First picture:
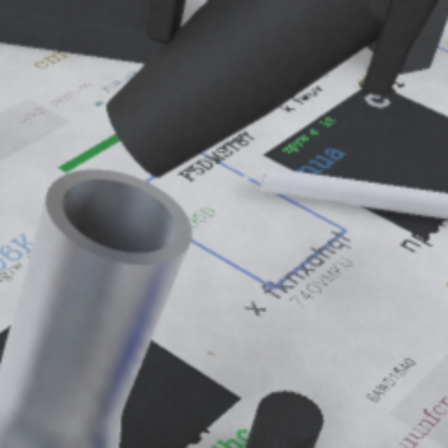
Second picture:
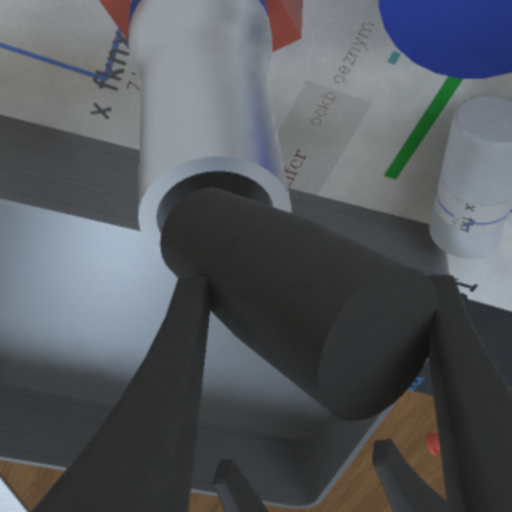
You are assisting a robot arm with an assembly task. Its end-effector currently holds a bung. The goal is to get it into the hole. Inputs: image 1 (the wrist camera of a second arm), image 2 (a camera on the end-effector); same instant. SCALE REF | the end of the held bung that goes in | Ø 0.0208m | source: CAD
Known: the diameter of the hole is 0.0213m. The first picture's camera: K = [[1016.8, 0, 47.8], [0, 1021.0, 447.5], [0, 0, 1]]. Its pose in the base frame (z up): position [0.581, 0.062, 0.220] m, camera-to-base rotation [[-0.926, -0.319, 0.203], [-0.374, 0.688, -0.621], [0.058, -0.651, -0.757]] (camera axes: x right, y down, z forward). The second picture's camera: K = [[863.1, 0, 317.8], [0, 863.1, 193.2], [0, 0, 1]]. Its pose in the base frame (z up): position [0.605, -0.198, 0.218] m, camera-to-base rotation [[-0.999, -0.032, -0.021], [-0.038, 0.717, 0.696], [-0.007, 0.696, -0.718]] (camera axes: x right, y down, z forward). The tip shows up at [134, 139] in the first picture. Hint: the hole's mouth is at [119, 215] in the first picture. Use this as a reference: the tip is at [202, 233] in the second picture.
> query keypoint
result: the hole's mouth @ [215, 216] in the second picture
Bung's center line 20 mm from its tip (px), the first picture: [228, 66]
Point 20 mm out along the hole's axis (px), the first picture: [152, 117]
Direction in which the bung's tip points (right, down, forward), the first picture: [-0.74, 0.46, 0.49]
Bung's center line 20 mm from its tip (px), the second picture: [275, 278]
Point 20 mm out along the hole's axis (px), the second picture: [222, 297]
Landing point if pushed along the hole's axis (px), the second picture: [199, 190]
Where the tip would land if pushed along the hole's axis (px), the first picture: [117, 192]
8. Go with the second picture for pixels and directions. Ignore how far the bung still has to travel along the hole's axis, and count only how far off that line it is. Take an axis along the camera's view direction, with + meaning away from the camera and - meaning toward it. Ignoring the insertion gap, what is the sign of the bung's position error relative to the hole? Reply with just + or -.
-
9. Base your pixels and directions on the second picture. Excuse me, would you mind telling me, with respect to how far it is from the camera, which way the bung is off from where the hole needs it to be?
Too near the camera
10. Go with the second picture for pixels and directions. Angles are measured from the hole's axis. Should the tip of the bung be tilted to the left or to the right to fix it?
The tip should be tilted to the right.
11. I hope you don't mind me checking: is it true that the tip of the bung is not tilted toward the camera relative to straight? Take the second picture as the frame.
Yes
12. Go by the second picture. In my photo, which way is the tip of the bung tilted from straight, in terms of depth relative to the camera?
Away from the camera
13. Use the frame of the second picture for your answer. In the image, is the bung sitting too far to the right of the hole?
No
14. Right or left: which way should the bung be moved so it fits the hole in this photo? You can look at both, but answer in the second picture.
right
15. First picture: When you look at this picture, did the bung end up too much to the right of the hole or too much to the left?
left
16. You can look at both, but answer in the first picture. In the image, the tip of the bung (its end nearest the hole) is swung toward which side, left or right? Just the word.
left
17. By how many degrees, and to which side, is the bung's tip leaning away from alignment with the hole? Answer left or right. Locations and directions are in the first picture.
34 degrees, left
